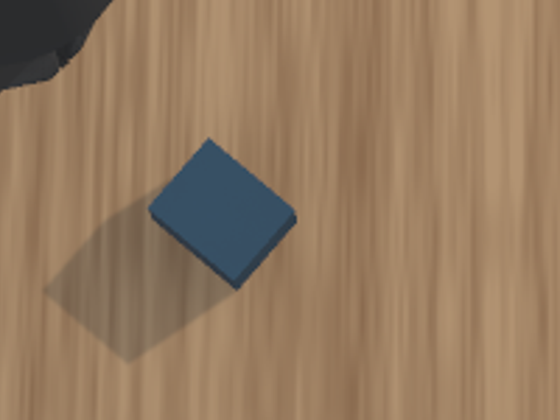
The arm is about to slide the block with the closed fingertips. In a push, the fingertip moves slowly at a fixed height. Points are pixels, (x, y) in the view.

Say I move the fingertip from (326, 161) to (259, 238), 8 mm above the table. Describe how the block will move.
It slides, and turns clockwise by about 45° (seen from above).
